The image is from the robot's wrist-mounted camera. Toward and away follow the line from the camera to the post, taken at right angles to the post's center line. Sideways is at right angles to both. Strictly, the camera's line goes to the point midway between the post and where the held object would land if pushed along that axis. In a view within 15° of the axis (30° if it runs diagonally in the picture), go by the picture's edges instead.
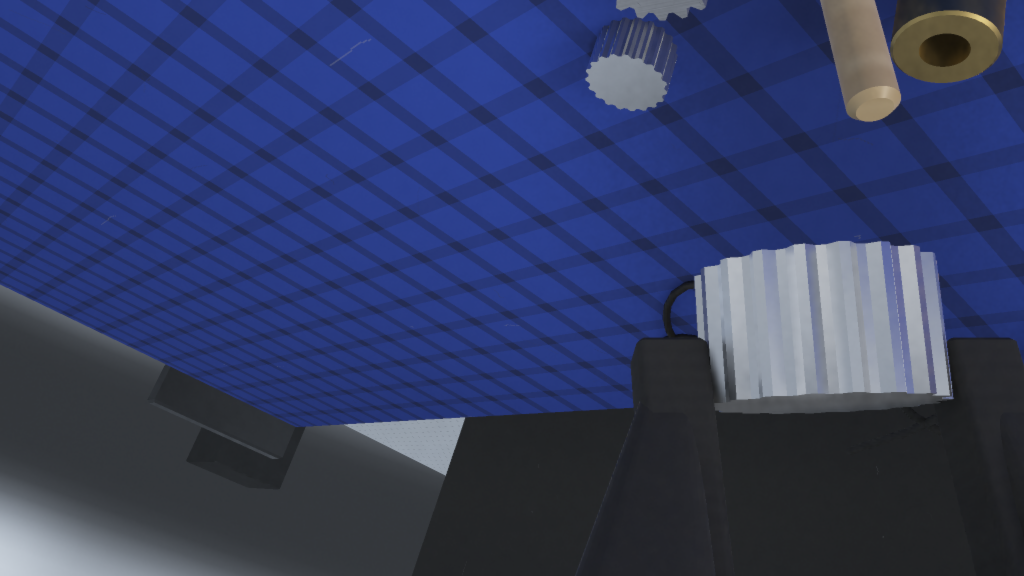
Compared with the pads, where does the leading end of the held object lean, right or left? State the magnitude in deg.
Left, 1 degree

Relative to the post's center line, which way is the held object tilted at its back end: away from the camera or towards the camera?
Away

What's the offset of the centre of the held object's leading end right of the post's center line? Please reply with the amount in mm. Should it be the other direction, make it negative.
-10.6

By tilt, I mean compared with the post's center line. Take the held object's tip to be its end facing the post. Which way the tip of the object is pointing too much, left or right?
It points too much to the right.

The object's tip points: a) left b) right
b

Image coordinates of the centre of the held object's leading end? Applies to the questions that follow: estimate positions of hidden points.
[810, 271]

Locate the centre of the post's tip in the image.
[874, 109]

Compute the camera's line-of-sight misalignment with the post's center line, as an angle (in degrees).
53 degrees

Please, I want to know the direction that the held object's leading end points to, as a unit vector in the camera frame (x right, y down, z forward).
[-0.01, -0.98, 0.22]

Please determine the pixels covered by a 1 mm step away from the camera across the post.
5.0

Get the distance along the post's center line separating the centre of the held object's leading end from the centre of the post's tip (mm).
21.4 mm

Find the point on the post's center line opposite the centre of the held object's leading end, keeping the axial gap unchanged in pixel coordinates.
[913, 261]

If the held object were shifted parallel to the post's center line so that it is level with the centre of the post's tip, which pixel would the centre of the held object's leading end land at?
[782, 121]
